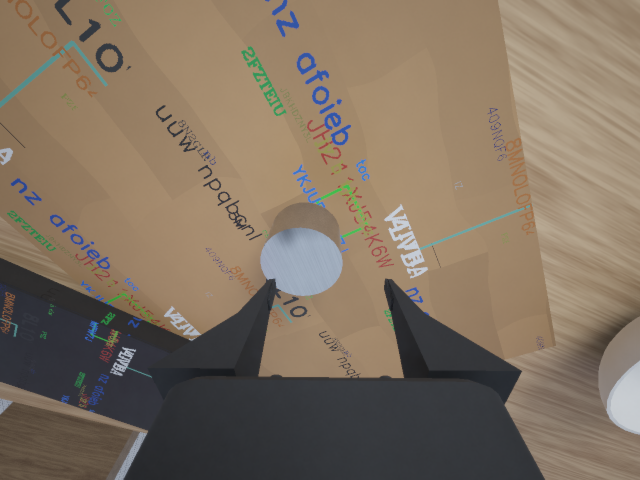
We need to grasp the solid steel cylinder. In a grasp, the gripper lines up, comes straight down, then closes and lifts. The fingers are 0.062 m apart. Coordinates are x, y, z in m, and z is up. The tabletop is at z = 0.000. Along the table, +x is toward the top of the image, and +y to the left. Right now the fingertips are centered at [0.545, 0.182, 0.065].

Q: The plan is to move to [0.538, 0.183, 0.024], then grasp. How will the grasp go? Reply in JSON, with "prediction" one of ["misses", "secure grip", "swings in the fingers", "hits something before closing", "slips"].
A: {"prediction": "hits something before closing"}

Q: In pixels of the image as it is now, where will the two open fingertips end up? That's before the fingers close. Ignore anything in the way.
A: [284, 255] and [371, 254]
